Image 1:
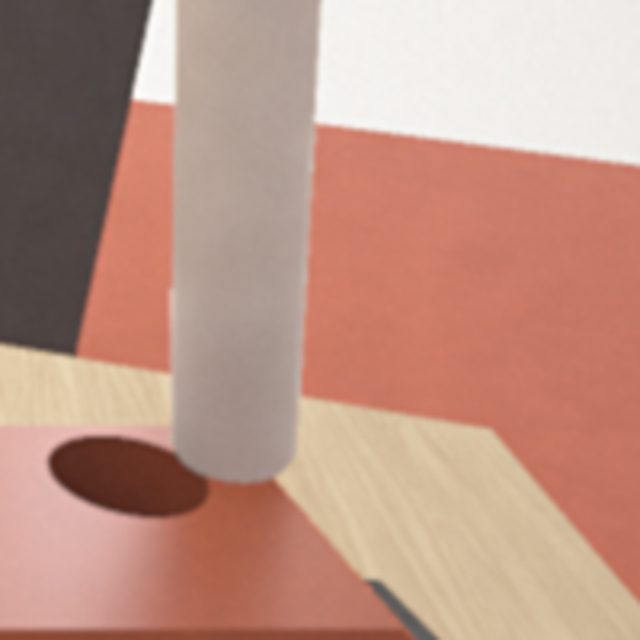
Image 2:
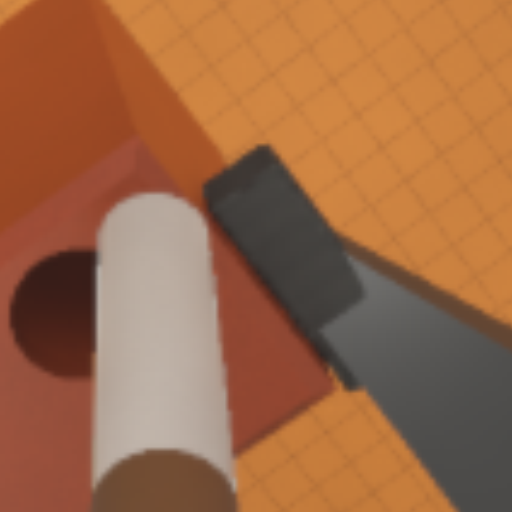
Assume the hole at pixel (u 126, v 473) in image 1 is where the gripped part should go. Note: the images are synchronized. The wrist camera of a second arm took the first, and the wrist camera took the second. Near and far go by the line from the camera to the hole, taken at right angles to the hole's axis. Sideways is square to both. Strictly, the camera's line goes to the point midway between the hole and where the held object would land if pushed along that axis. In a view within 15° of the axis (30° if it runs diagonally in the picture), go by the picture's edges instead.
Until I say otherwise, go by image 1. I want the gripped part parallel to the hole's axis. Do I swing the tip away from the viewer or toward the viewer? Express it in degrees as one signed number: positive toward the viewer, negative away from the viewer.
5
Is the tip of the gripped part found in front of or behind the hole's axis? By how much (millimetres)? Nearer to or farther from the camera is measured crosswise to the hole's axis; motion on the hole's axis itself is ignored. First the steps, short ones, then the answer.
Image 1: tip at (232, 452), hole at (126, 473)
Image 2: tip at (153, 238), hole at (80, 314)
Let g be the gap along the axis, d the offset away from image 1's camera, and s the offset to the right in image 1
s ≈ 7.6 mm
In image 1 it looks 3.5 mm out along the axis: 0.87 g + 0.5 d - 0.02 s = 3.5
In image 2 it looks -5.4 mm out along the axis: 0.39 g - 0.92 d - 0.03 s = -5.4
Solving: g = 0.8 mm, d = 6.0 mm
Answer: Behind, 6.0 mm
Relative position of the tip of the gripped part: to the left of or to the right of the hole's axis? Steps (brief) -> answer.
Tip at (232, 452), hole at (126, 473)
Gap along the axis ≈ 0.7 mm
Pushed straight in, it lands at (230, 460)
Its miss has a component of 100.9 px to the right
Scale that way ≈ 13.19 px/mm
Offset = 100.9 / 13.19 = 7.6 mm
Answer: Right
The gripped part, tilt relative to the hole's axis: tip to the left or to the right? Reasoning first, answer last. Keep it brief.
Tip at (232, 452)
30 mm back along its center line: (243, 109)
If it were straight, that would be at (293, 103)
The difference has a component of 49.1 px to the left
At about 14.82 px/mm, that's 49.1 / 14.82 = 3.3 mm
Its back end leans asin(3.3 / 30) = 6° that way, so its tip points to the right
Answer: Right
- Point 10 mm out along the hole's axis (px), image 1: (142, 364)
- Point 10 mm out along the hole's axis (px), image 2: (88, 361)
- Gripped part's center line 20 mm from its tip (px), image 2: (158, 354)
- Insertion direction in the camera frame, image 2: [0.02, -0.27, 0.96]
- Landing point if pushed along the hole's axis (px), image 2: (152, 235)
